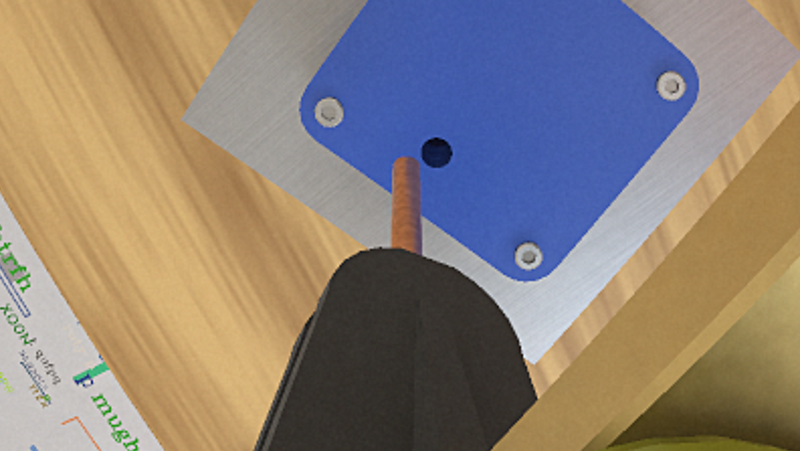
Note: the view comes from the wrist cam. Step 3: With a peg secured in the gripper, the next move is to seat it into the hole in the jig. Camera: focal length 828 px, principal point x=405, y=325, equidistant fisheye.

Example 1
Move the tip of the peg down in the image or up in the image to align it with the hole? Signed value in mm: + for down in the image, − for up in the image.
+1.7

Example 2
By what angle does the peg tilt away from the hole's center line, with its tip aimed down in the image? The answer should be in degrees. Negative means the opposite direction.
-20

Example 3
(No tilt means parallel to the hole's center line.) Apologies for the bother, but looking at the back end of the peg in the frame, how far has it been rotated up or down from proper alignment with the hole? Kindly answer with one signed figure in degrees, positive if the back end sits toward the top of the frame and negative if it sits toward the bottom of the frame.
-20°

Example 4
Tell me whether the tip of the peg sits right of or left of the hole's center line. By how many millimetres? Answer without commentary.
4.1 mm left

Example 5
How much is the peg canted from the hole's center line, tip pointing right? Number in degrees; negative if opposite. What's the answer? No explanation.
-3

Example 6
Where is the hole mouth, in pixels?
x=436, y=152

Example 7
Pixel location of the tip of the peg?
x=406, y=166

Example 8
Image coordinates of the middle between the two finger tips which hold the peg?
x=405, y=291

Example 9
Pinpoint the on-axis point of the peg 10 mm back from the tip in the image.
x=406, y=208

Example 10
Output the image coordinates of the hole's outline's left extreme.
x=420, y=152

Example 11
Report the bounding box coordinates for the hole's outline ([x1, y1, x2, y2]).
[420, 137, 452, 168]

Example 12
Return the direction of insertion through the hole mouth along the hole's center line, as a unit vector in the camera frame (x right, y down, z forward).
[0.05, -0.42, 0.90]

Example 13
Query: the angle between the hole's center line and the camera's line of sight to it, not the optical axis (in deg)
13

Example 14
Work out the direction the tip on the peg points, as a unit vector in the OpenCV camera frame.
[0.00, -0.71, 0.70]

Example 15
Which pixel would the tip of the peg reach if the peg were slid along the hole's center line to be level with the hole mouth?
x=411, y=142

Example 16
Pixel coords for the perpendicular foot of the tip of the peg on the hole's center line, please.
x=434, y=178

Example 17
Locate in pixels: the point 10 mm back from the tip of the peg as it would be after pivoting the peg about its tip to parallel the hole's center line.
x=402, y=185
